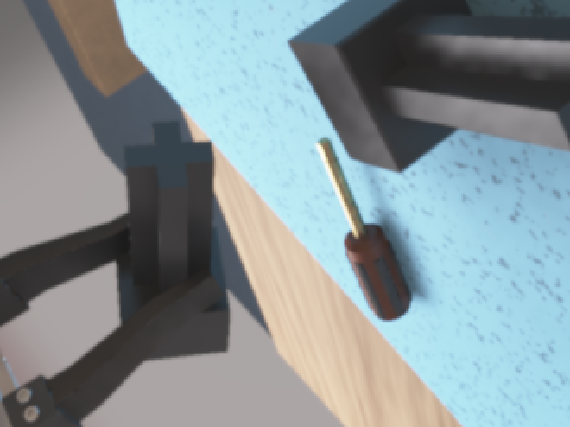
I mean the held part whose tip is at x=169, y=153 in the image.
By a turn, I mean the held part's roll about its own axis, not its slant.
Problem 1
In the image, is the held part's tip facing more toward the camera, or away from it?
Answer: toward

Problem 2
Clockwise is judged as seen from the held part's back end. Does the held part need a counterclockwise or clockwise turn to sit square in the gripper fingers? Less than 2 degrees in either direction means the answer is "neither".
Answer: clockwise

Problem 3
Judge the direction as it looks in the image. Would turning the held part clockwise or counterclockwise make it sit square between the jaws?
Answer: counterclockwise
